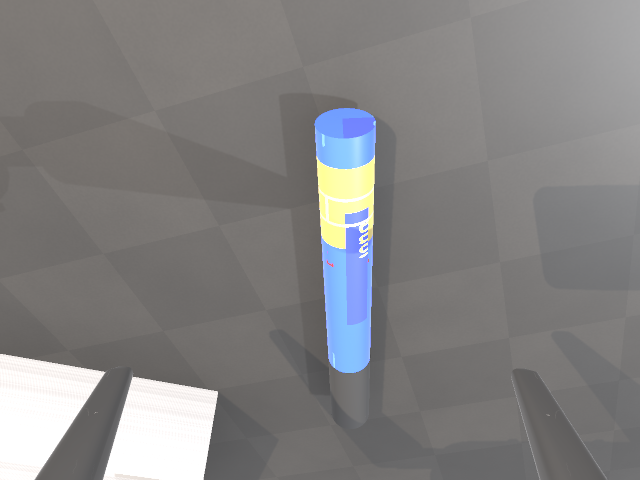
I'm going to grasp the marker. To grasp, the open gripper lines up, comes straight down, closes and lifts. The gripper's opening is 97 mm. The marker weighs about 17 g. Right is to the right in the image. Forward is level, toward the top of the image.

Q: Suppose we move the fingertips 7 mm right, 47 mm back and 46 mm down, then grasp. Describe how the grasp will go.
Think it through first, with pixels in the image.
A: Open fingertips: [212, 341] and [469, 342]
Their height above the table: 7 mm
Way in: clear.
The fingers overlap it by 9 mm from their tips.
Width at the pads: 15 mm
Once gripped, the pads press on it head-on.
Weight: about 17 g
Center of mass: [348, 303], 23 mm horizontally from the middle of where it's gripped
The pads can hold that.
Answer: It's held firmly, and lifts cleanly.

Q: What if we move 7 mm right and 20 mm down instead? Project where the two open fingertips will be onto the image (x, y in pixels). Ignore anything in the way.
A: [175, 312] and [517, 314]

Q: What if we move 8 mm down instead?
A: [140, 346] and [503, 348]

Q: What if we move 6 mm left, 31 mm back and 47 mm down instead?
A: [171, 312] and [441, 314]

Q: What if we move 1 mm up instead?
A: [131, 374] and [512, 376]
